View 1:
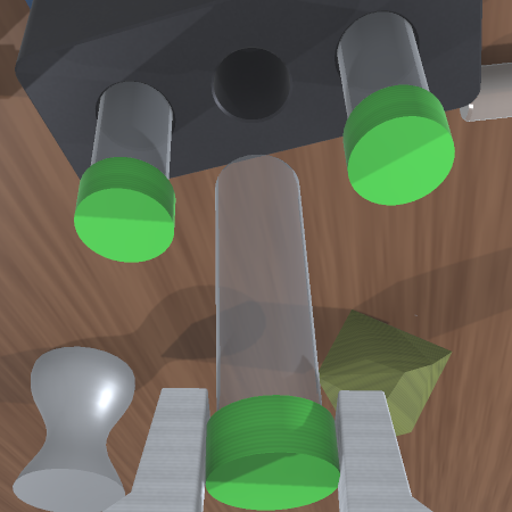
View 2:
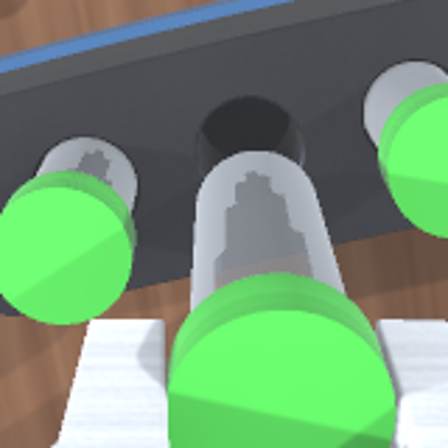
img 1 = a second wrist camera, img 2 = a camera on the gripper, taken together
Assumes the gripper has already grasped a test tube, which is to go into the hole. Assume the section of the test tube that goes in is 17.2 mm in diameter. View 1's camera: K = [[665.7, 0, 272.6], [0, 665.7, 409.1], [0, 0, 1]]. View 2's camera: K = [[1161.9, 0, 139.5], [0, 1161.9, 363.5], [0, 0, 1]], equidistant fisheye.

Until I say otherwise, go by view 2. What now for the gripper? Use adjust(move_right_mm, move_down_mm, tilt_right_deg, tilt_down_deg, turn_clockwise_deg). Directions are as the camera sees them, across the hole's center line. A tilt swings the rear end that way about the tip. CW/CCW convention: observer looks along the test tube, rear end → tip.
adjust(0.1, -0.3, 0, 0, 0)

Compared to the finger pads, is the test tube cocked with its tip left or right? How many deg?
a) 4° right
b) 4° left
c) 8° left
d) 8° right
a
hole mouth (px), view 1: (252, 86)
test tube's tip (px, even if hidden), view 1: (257, 186)
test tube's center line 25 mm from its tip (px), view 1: (262, 278)
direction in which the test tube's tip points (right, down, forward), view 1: [-0.05, -0.85, 0.52]
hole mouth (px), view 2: (249, 149)
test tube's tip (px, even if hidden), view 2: (256, 208)
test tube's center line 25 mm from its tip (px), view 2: (263, 265)
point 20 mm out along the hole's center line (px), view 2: (254, 180)
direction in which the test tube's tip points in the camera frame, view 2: [0.06, -0.40, 0.91]
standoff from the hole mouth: 34.5 mm
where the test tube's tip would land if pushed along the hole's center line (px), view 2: (249, 151)
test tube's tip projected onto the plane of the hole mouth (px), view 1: (252, 85)
